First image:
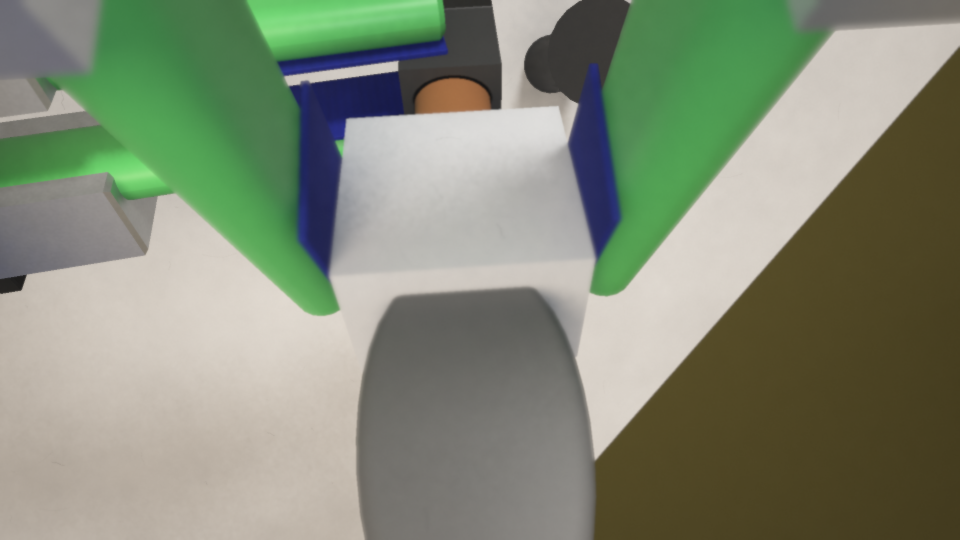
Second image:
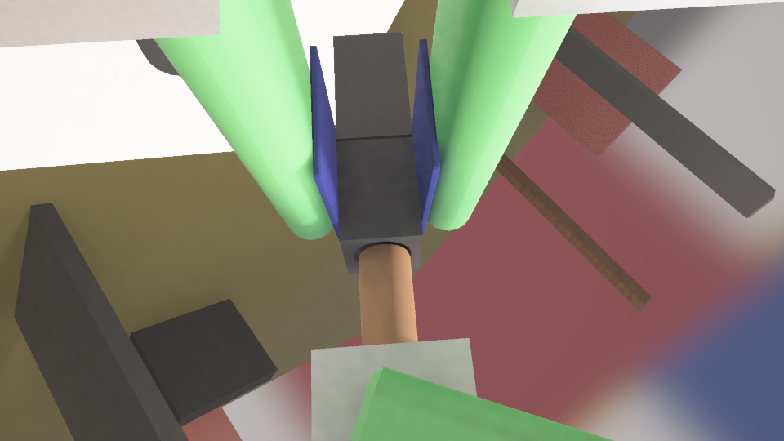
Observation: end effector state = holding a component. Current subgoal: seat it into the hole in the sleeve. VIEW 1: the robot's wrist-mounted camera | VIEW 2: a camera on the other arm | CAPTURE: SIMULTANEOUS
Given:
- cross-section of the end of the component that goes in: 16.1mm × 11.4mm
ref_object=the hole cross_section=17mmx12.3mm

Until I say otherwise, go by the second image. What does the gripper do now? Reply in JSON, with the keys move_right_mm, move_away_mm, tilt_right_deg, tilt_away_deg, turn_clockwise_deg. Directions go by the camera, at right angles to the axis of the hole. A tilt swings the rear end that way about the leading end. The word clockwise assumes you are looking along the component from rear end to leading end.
{"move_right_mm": -0.3, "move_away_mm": 0.0, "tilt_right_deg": 0, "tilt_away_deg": 0, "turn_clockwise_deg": 0}
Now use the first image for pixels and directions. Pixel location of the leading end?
[452, 100]
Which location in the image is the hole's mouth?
[452, 101]
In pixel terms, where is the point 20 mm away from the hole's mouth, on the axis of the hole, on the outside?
[456, 162]
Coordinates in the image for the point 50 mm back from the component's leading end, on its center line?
[464, 282]
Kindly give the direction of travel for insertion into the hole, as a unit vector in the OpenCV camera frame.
[-0.07, -0.77, 0.63]
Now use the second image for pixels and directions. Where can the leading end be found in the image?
[384, 257]
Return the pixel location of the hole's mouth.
[382, 256]
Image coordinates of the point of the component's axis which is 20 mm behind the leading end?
[390, 350]
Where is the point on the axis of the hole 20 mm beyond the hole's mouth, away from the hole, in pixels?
[388, 349]
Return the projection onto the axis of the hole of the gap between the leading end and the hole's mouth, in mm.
0.2 mm
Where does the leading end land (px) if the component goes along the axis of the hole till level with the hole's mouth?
[384, 256]
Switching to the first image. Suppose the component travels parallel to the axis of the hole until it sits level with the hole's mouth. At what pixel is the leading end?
[452, 99]
